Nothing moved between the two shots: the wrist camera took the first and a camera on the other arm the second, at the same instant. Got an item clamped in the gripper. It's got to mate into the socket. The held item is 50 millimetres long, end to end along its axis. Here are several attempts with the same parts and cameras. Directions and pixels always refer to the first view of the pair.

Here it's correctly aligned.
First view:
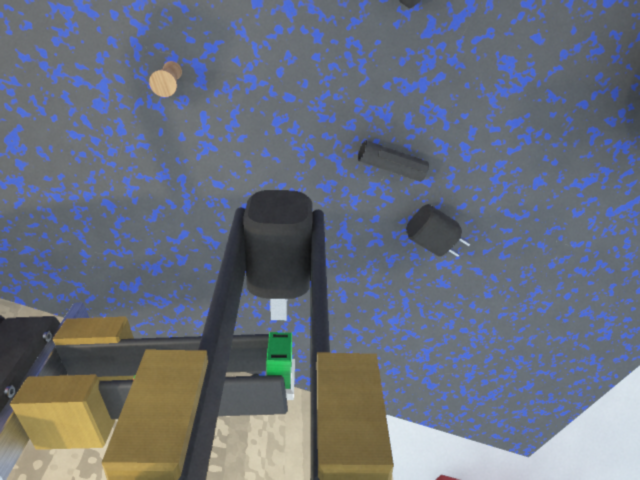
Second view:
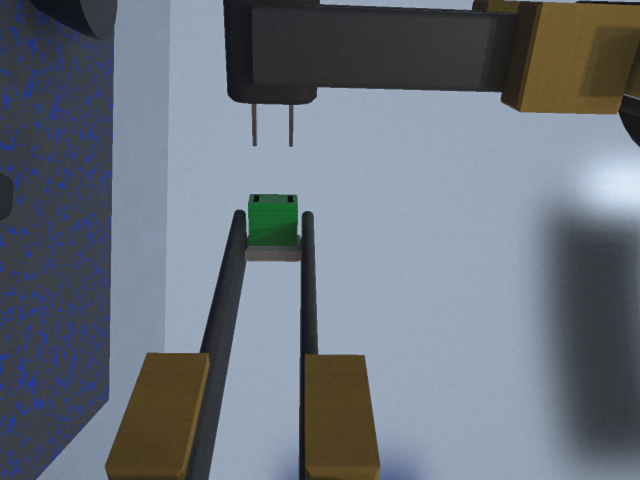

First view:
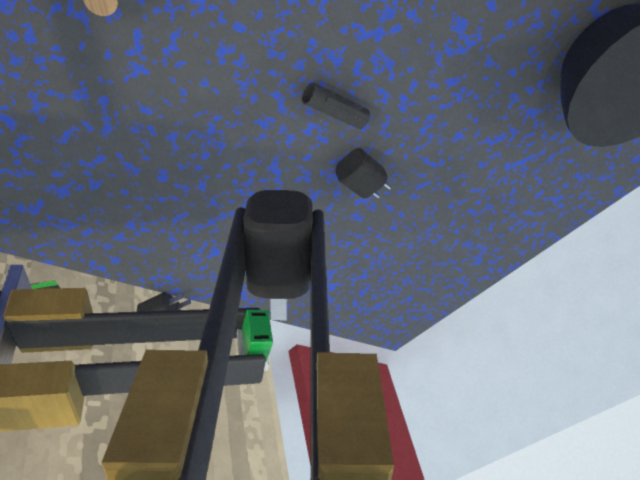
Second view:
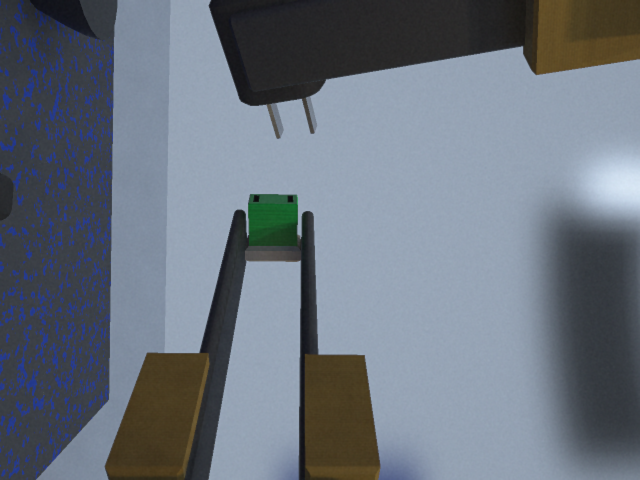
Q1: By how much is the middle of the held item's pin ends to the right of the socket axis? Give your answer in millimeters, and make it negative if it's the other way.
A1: 6.0

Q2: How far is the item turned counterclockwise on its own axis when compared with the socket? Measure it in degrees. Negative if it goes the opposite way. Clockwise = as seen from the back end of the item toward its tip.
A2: -12

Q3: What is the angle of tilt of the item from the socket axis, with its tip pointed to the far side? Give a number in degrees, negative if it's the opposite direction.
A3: -11

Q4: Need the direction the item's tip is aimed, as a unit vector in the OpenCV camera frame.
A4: [-0.04, 0.85, 0.53]

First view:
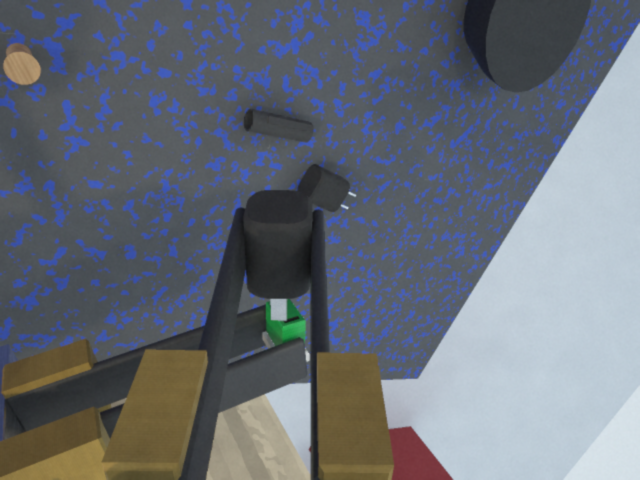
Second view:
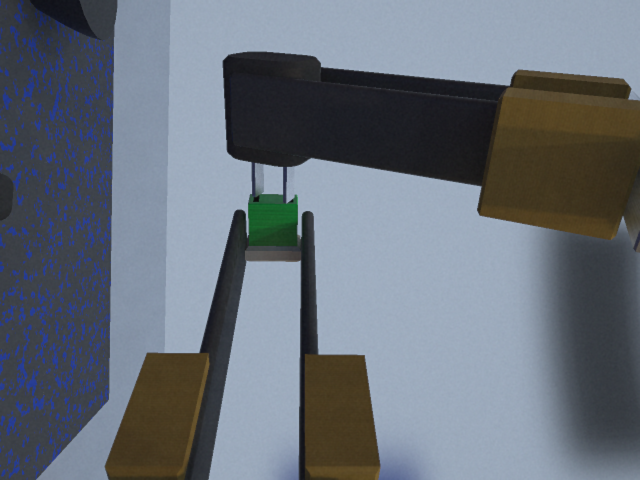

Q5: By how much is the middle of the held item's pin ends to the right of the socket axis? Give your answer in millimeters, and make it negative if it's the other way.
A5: -2.4

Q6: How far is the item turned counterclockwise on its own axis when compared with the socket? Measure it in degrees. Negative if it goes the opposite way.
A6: -26

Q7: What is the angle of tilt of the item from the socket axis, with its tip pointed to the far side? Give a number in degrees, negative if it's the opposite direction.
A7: 0

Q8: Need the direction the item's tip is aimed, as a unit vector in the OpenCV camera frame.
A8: [-0.04, 0.85, 0.52]

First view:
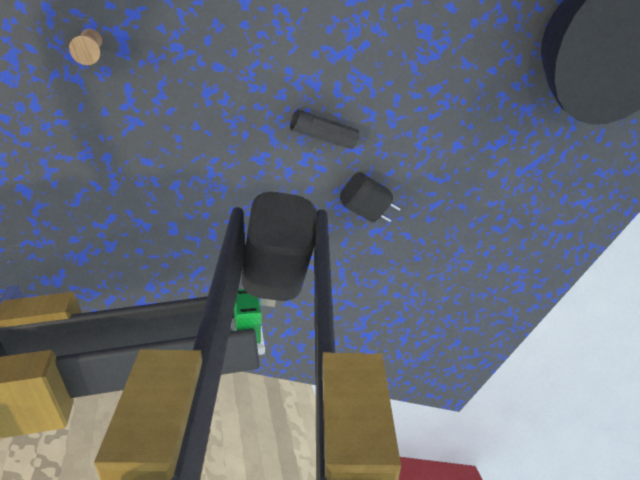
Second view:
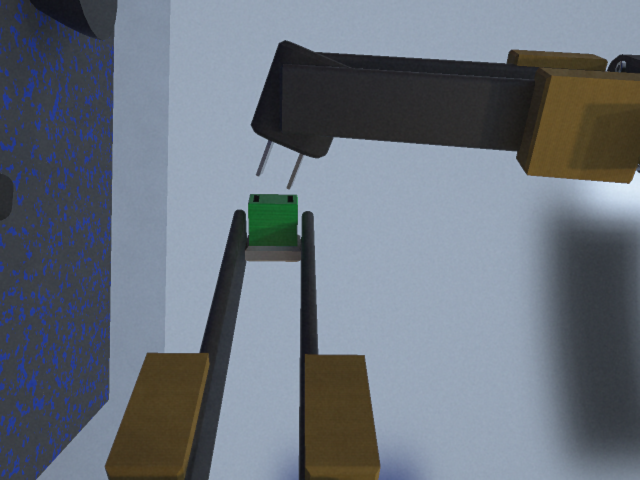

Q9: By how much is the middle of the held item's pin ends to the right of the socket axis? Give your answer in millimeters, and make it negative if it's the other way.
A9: 9.4

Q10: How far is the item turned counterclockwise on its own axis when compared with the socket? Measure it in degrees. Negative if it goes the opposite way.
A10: -11

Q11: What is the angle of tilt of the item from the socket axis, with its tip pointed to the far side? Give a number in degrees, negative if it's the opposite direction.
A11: 20

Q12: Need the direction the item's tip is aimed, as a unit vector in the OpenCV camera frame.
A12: [-0.19, 0.62, 0.76]
